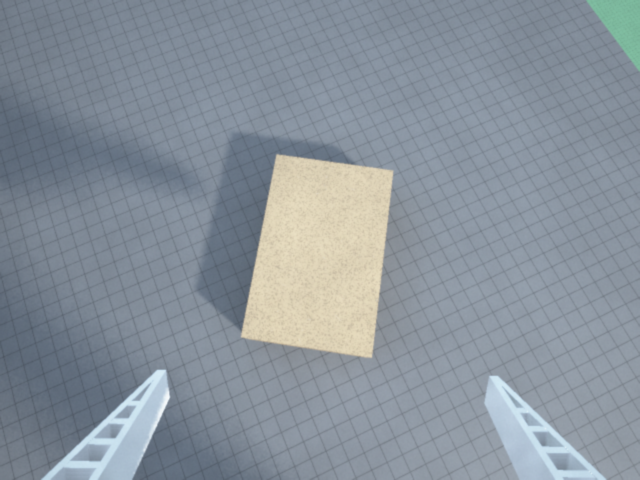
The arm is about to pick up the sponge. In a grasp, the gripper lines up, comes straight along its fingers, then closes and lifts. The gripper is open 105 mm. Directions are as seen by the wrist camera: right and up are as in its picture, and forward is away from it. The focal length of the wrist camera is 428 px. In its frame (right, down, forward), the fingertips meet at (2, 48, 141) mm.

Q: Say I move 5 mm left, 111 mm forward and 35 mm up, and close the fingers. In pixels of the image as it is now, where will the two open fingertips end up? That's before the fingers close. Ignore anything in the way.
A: (226, 260) and (404, 263)

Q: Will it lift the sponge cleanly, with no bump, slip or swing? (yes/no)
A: yes

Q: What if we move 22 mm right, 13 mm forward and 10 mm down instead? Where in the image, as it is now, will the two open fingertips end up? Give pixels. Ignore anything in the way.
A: (240, 401) and (534, 406)

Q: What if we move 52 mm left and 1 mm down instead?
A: (10, 386) and (328, 391)
